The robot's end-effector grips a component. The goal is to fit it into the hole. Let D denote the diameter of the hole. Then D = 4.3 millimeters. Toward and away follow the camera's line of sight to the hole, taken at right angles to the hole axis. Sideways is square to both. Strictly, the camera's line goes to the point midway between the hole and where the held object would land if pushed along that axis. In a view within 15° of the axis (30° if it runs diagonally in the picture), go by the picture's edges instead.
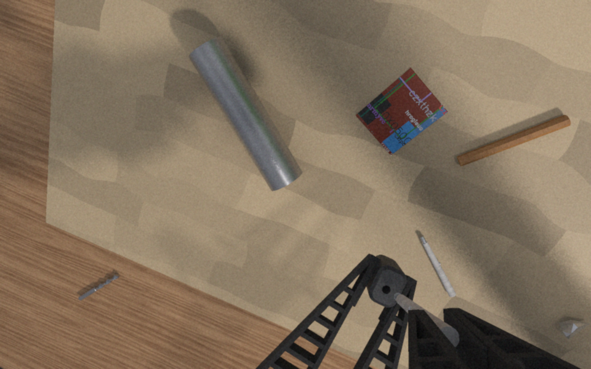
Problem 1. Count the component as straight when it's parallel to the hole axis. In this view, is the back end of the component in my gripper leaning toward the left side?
No
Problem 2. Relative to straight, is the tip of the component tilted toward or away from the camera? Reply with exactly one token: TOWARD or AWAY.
AWAY
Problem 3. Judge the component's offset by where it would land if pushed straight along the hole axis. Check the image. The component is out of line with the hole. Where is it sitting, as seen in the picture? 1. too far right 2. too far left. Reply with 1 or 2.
1
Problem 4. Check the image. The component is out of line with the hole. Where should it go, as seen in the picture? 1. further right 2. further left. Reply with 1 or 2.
2
